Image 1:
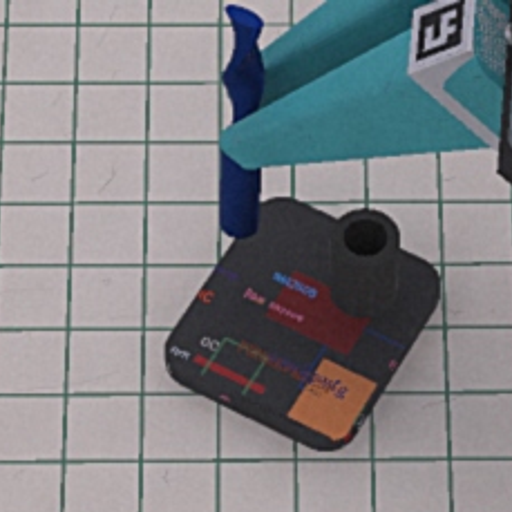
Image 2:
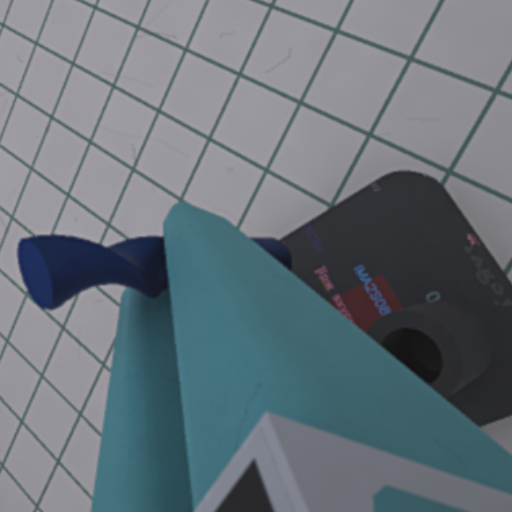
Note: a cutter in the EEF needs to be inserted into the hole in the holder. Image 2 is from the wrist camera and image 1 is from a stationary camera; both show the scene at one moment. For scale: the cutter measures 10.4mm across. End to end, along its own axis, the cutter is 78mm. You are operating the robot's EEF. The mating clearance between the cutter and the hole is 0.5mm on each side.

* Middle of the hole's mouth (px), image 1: [365, 237]
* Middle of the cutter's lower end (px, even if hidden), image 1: [239, 225]
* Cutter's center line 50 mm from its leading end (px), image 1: [242, 96]
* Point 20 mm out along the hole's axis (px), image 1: [367, 192]
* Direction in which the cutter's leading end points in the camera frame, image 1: [-0.05, 0.46, 0.89]
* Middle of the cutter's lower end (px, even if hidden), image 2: [270, 261]
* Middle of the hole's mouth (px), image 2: [409, 357]
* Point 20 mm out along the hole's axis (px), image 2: [373, 374]
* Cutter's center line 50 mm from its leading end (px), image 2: [146, 267]
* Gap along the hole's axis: 3 mm
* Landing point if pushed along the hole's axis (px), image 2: [276, 260]
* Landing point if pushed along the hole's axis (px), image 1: [239, 231]
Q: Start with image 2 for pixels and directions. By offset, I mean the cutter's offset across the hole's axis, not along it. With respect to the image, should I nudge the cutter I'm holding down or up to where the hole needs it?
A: down
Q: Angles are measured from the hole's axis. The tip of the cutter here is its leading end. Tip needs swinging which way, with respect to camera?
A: Toward the camera.
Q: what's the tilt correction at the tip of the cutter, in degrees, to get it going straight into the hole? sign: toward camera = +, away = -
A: +4°
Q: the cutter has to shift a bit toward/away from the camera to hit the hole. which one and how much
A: toward, 20 mm
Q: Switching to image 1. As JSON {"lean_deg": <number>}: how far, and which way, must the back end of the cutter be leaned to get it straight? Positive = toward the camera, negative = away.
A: {"lean_deg": 3}
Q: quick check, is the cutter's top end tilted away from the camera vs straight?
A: yes
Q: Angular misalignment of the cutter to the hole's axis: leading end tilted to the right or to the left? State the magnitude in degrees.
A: Left, 2°
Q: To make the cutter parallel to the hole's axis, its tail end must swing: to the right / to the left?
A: Left
